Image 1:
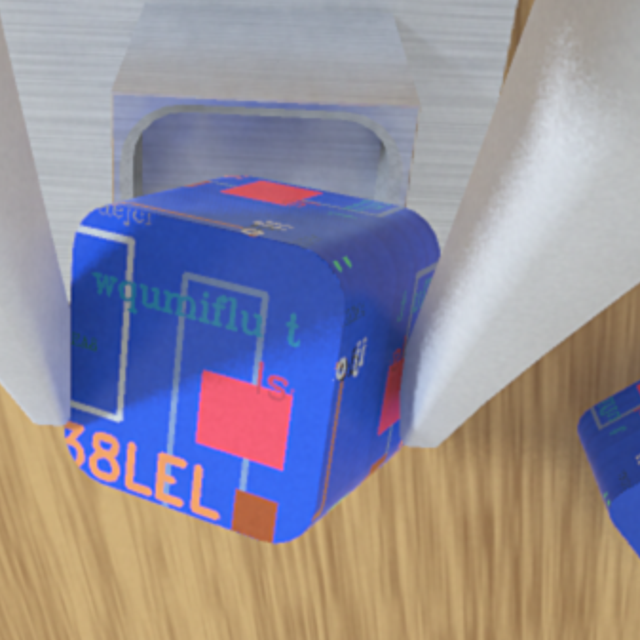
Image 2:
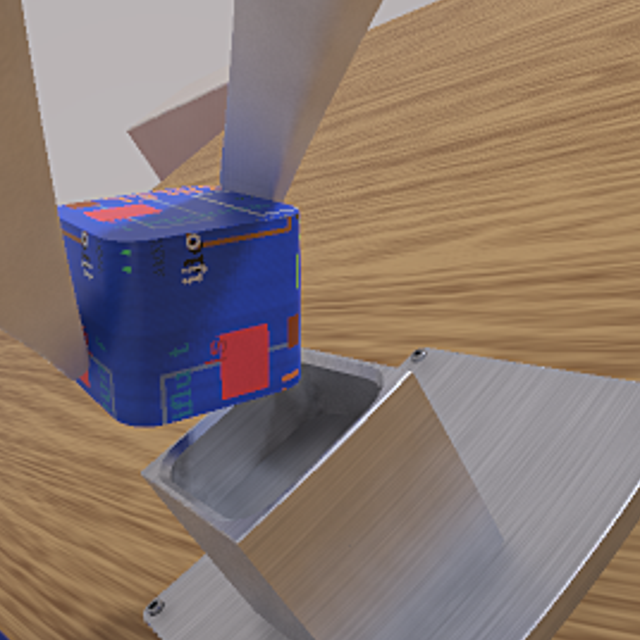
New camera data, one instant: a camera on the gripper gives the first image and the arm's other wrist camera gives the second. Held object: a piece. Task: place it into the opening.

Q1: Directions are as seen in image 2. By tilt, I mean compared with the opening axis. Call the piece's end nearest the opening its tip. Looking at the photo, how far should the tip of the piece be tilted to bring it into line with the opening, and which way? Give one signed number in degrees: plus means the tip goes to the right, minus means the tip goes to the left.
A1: 30°

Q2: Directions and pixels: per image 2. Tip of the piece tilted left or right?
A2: Left

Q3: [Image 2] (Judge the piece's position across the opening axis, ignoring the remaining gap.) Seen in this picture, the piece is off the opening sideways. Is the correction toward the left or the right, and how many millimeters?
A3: Toward the right, 8.4 mm

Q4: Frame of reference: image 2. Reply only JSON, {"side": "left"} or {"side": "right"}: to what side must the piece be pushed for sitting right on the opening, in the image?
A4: {"side": "right"}

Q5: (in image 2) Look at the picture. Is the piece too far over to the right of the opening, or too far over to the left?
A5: left
